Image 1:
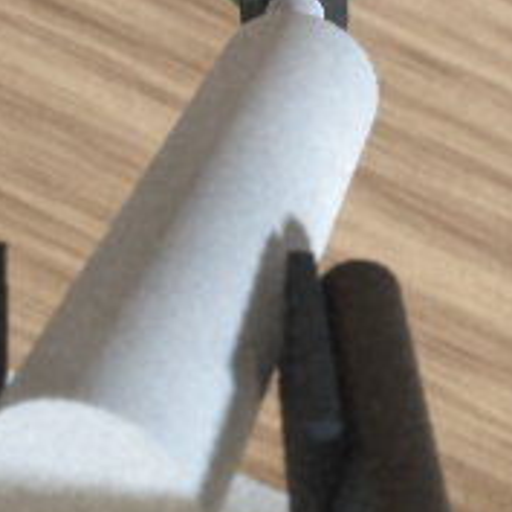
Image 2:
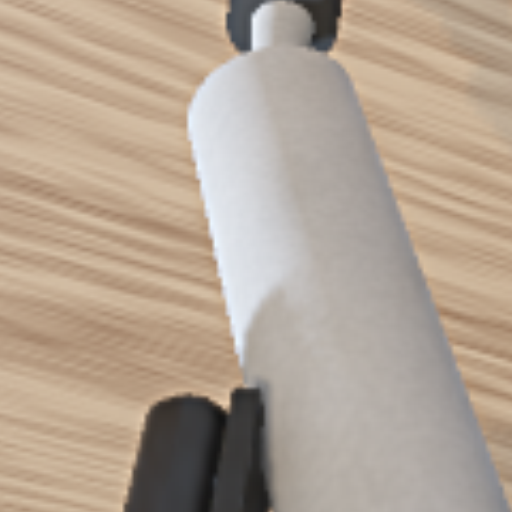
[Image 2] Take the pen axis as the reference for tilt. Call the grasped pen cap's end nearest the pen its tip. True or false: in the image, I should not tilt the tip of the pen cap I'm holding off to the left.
True
